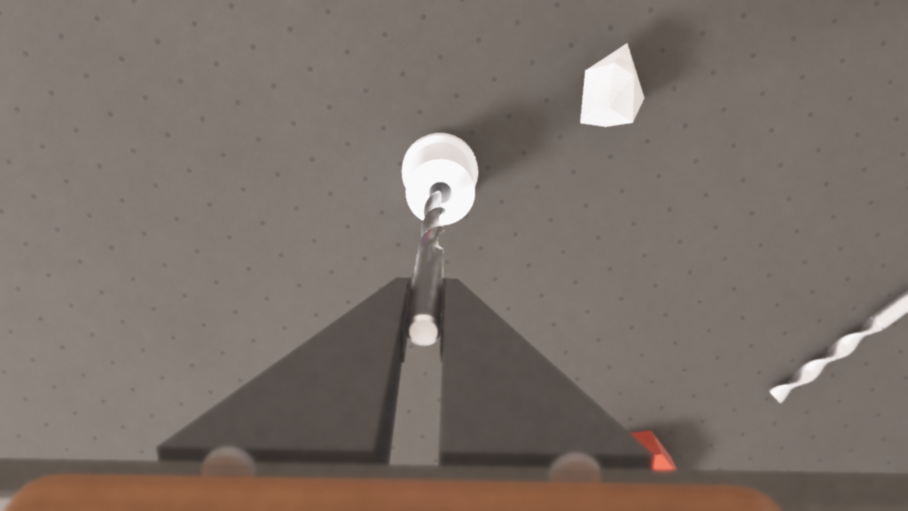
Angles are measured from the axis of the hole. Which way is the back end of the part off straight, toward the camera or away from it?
Toward the camera, by 1.6°.

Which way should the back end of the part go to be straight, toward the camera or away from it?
Away from the camera, by 1.6°.

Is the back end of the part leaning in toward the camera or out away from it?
toward

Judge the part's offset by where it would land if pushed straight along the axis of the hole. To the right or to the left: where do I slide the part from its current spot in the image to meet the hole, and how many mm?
To the right, 1 mm

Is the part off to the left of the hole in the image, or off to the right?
It's off to the left.
